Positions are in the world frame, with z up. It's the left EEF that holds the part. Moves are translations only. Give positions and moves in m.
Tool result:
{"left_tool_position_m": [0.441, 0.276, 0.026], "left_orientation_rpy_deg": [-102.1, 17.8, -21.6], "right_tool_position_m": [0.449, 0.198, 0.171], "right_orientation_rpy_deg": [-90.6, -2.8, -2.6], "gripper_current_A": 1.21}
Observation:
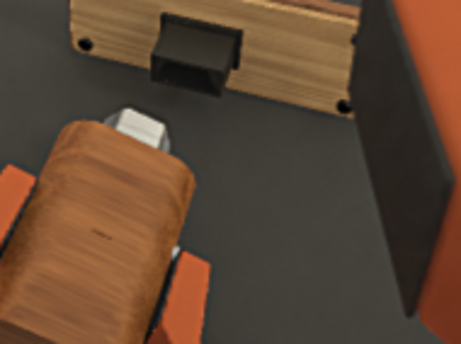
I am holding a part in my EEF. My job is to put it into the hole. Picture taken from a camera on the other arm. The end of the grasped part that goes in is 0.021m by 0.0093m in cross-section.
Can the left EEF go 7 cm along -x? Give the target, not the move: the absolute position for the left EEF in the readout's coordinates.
[0.371, 0.276, 0.026]
